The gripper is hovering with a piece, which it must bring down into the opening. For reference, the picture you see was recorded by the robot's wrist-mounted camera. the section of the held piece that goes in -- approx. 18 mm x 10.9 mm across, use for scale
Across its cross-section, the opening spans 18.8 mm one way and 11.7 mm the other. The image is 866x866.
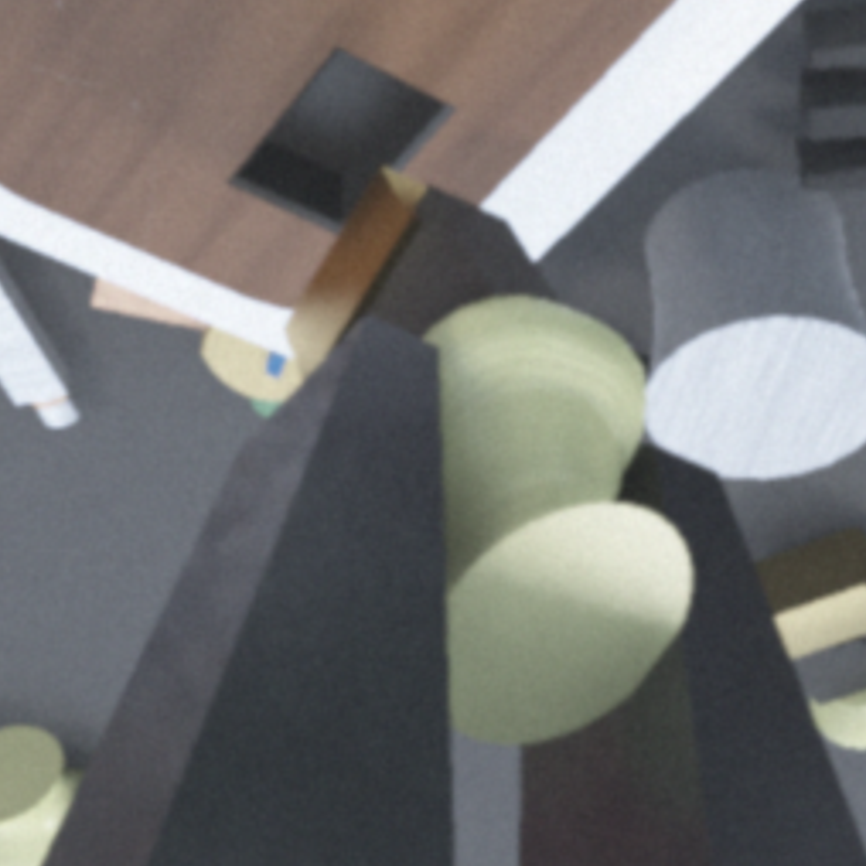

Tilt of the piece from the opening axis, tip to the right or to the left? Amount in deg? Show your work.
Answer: Tip at (379, 265)
50 mm back along its center line: (551, 612)
If it were straight, that would be at (366, 758)
The difference has a component of 172.6 px to the right
At about 14.1 px/mm, that's 172.6 / 14.1 = 12.2 mm
Its tail end leans asin(12.2 / 50) = 14° that way, so its tip points to the left
=> left, 14 degrees
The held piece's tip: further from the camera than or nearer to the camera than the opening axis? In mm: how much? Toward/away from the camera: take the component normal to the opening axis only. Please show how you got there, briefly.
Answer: Tip at (379, 265), opening at (339, 146)
Gap along the axis ≈ 13.4 mm
Pushed straight in, it lands at (382, 164)
Its miss has a component of 16.3 px further from the camera
Scale that way ≈ 7.82 px/mm
Offset = 16.3 / 7.82 = 2.1 mm
=> further, 2.1 mm
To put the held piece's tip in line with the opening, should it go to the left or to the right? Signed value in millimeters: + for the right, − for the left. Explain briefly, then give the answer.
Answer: Tip at (379, 265), opening at (339, 146)
Gap along the axis ≈ 13.4 mm
Pushed straight in, it lands at (382, 164)
Its miss has a component of 43.3 px to the right
Scale that way ≈ 10.56 px/mm
Offset = 43.3 / 10.56 = 4.1 mm
=> -4.1
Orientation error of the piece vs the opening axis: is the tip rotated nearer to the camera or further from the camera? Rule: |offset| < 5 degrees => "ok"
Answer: further
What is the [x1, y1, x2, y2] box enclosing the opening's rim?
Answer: [236, 54, 447, 230]
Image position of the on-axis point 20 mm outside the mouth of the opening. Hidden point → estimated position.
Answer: (331, 301)
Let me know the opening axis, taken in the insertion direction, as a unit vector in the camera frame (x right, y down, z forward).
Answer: [0.00, -0.74, 0.67]
